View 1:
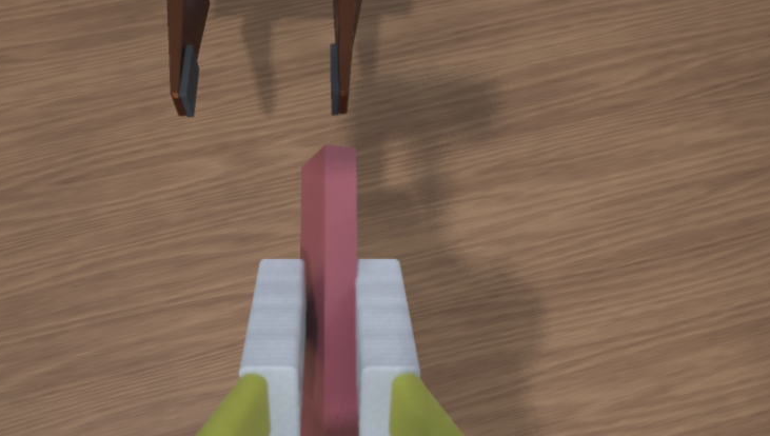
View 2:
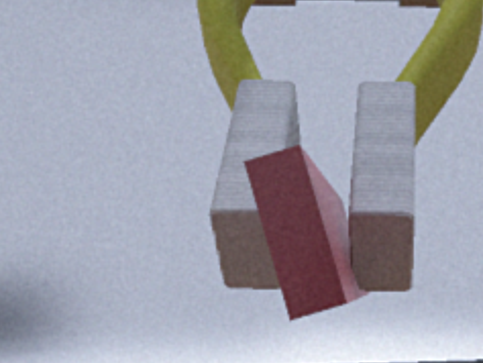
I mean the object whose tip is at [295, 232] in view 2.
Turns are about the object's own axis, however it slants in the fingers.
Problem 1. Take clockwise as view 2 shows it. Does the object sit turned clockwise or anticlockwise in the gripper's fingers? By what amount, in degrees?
anticlockwise, 18°
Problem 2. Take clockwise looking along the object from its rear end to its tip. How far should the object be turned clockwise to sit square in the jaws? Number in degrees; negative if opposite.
-18
